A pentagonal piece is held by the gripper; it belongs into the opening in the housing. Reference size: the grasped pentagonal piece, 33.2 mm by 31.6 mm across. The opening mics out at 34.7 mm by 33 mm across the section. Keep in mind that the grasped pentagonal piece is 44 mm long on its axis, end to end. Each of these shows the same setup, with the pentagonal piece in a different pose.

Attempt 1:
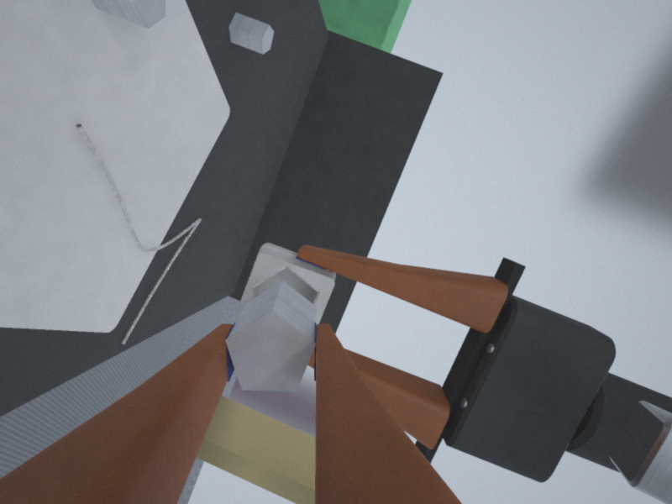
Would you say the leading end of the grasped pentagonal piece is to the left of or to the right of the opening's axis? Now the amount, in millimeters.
0 mm
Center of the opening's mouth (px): (284, 301)
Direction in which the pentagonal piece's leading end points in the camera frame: [-0.05, -0.19, 0.98]

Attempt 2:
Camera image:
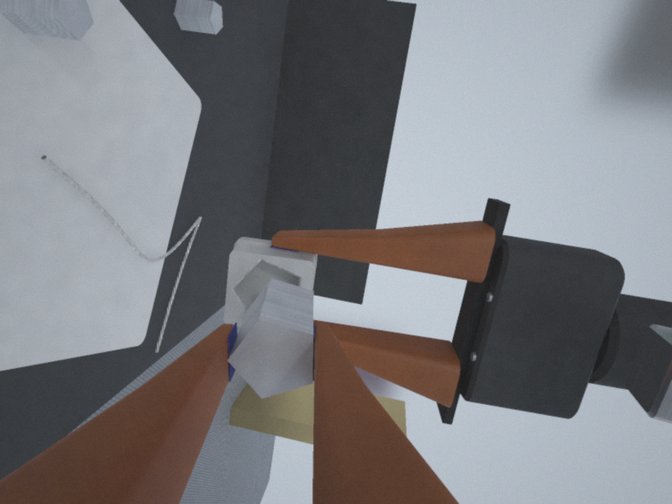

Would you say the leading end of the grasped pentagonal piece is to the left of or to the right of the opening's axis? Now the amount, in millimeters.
Right, 10 mm
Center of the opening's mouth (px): (268, 293)
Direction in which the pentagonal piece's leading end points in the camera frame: [-0.05, -0.28, 0.96]

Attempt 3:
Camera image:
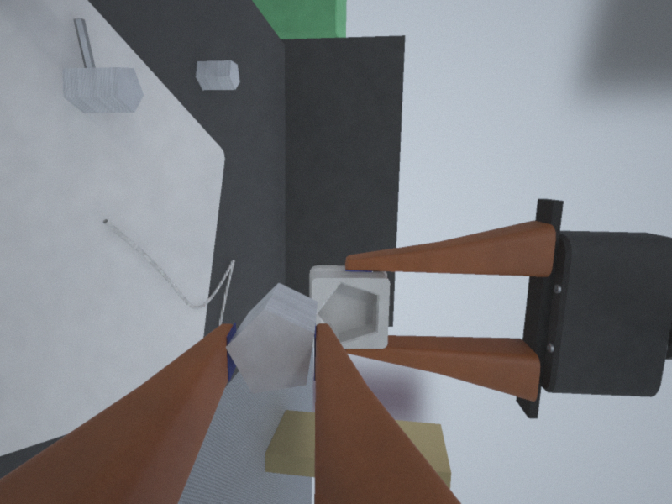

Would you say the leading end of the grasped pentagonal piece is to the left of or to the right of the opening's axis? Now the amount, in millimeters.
Left, 34 mm
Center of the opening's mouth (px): (350, 314)
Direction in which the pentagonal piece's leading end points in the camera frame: [-0.02, -0.15, 0.99]

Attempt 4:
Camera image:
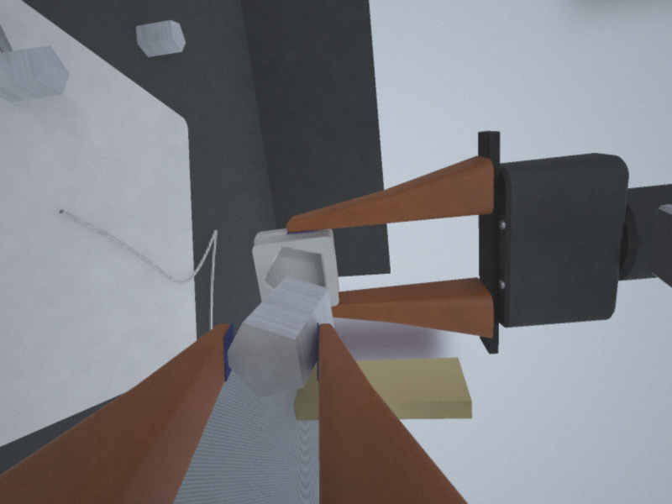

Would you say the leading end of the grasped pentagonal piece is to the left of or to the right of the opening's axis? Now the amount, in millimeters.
Right, 4 mm
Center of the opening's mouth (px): (296, 276)
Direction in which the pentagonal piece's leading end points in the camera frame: [0.26, -0.33, 0.91]

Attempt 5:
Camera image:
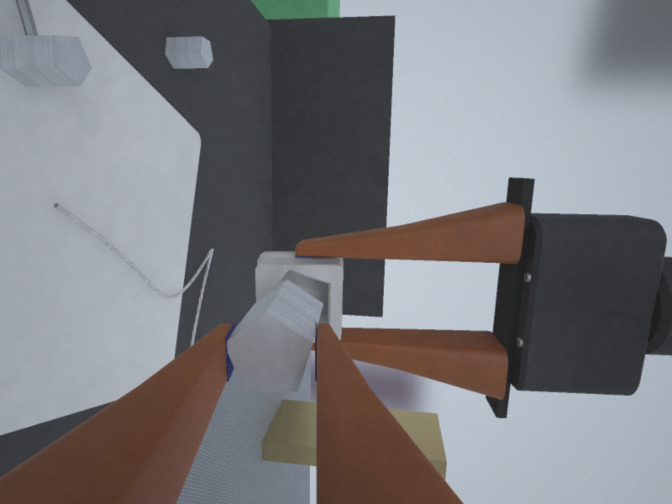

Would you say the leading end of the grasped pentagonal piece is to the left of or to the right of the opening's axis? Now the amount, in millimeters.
Left, 4 mm
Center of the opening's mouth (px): (299, 304)
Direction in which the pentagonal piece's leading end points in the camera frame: [0.06, -0.21, 0.98]
